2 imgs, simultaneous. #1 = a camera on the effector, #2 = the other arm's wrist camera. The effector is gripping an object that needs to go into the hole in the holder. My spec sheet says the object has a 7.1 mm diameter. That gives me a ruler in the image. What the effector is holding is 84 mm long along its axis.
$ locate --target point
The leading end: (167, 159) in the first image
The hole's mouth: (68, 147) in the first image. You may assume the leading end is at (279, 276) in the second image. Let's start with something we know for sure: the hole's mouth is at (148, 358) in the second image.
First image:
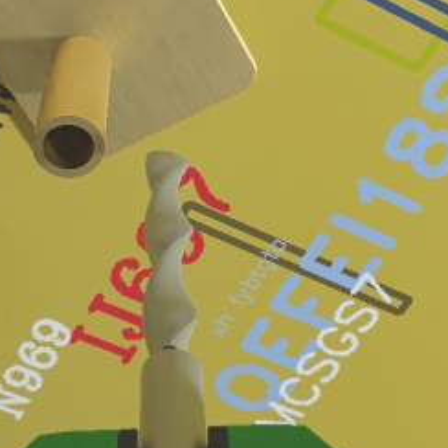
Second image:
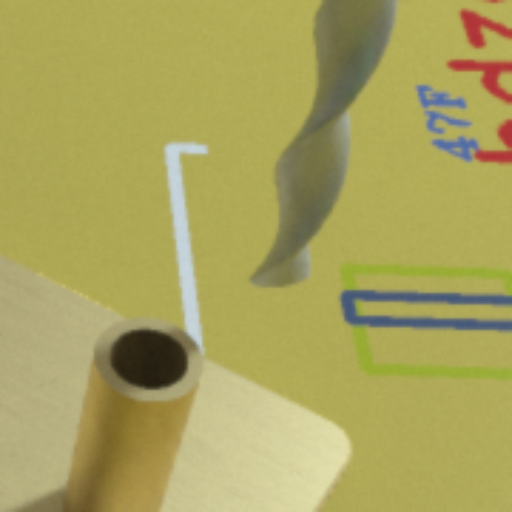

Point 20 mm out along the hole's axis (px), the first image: (57, 221)
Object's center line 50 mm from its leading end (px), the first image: (172, 395)
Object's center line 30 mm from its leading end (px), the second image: (347, 45)
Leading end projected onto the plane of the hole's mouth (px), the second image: (269, 307)
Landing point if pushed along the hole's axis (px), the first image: (166, 143)
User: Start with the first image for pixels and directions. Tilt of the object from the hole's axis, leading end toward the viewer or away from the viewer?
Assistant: Away
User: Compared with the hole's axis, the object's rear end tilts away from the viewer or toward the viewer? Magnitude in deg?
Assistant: Toward, 2°
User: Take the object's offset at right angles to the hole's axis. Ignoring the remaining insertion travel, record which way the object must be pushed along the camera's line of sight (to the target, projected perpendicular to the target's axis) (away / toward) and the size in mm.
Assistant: Away, 1.5 mm
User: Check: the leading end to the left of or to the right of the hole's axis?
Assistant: Right
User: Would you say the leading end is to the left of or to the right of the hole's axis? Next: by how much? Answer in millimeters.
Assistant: Right, 16.3 mm
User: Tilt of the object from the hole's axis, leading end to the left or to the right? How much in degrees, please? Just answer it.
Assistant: Right, 1°
